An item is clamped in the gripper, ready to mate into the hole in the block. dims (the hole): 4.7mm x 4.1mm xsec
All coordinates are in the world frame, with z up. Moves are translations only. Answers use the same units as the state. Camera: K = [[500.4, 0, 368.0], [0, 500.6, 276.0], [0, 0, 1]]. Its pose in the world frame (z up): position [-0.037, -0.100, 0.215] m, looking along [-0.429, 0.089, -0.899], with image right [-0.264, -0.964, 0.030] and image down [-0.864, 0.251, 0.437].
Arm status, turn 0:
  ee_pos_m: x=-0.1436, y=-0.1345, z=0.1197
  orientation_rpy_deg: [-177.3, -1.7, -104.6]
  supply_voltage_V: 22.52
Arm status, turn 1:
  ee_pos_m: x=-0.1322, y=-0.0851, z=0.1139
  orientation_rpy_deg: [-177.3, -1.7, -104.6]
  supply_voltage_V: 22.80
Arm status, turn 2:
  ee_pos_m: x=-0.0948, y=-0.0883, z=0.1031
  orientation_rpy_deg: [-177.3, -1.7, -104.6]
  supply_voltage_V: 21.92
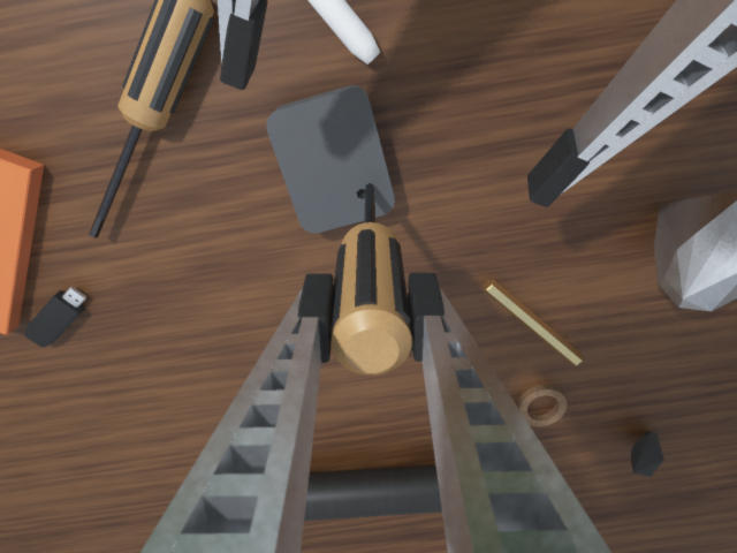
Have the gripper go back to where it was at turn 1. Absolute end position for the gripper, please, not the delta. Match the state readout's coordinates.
x=-0.1322, y=-0.0851, z=0.1139
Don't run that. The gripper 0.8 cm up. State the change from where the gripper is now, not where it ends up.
x=0.0000, y=0.0000, z=0.0080
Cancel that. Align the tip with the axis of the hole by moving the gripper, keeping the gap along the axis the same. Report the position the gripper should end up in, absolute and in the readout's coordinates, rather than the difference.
x=-0.0971, y=-0.0845, z=0.1031
